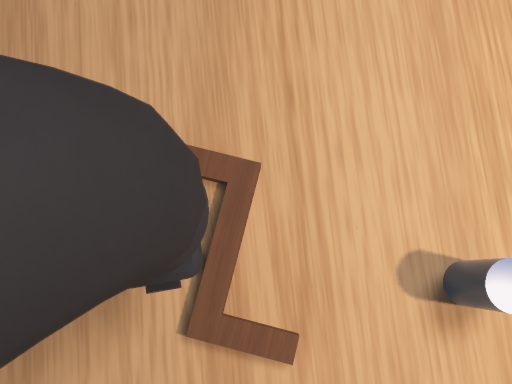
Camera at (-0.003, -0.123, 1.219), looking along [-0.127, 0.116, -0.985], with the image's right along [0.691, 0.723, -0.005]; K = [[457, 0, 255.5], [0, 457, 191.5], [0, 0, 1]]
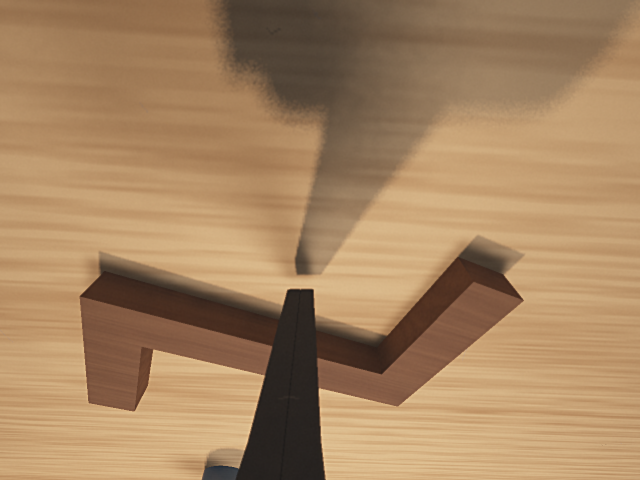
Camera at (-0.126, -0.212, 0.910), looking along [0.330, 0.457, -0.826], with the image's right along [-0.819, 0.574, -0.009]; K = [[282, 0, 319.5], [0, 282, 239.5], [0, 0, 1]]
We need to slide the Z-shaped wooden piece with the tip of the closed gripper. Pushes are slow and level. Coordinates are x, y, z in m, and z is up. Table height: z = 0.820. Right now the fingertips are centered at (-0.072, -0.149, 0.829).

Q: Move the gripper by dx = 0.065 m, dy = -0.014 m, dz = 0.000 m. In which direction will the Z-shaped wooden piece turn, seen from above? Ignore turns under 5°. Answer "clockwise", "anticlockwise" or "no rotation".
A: anticlockwise
